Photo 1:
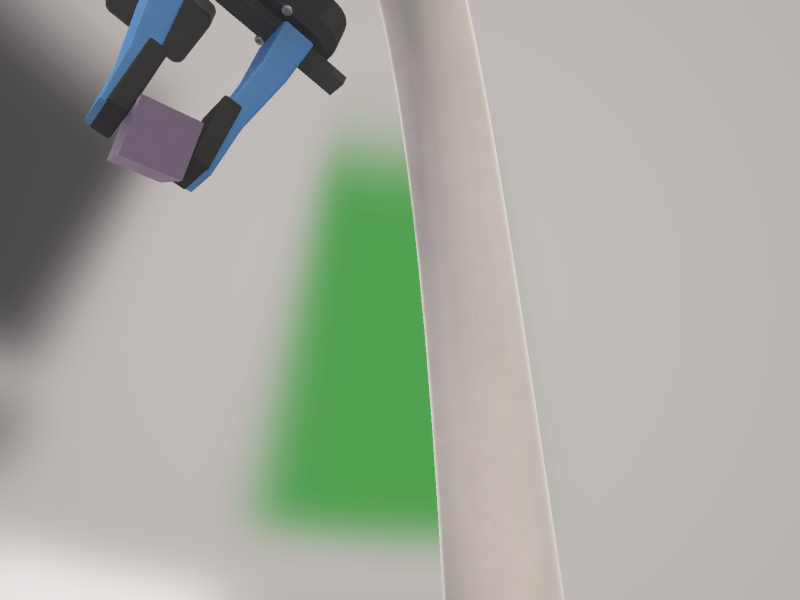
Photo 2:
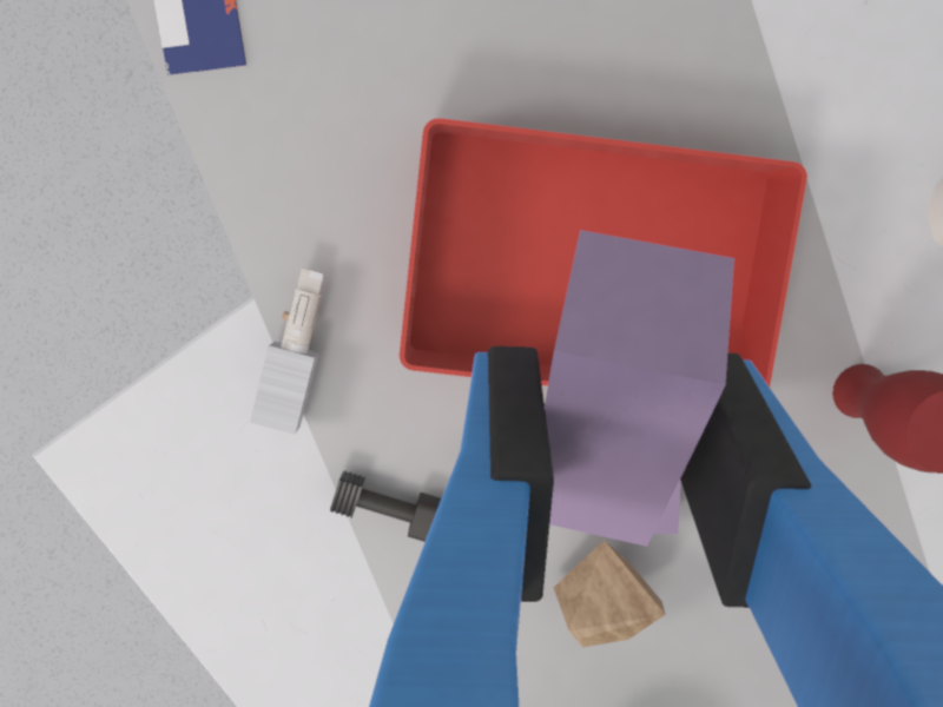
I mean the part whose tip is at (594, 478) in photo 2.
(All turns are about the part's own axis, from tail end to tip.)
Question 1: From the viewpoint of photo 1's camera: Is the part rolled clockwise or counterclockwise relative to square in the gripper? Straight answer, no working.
counterclockwise

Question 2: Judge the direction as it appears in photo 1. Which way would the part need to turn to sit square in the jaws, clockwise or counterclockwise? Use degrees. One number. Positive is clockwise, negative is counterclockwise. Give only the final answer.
+12

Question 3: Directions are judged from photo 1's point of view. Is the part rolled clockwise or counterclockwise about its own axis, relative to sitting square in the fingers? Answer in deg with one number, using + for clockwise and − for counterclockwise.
-12

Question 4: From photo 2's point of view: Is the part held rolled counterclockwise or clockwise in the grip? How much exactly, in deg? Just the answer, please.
12 degrees clockwise
